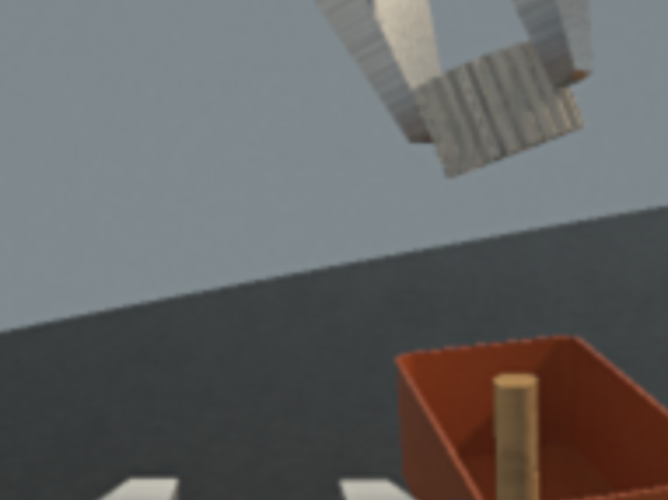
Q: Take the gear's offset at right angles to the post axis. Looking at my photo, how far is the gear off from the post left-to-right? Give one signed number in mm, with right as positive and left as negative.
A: +2 mm
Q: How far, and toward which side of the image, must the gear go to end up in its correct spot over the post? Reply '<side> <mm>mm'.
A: left 2mm
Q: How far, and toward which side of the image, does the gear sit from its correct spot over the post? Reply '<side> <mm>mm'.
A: right 2mm
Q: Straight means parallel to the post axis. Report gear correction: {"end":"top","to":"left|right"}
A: {"end":"top","to":"right"}
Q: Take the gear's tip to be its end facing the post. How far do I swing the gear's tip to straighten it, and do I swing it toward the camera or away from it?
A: 8°, away from the camera
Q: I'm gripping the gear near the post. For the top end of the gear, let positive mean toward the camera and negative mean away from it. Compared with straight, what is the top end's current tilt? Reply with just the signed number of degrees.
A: -8
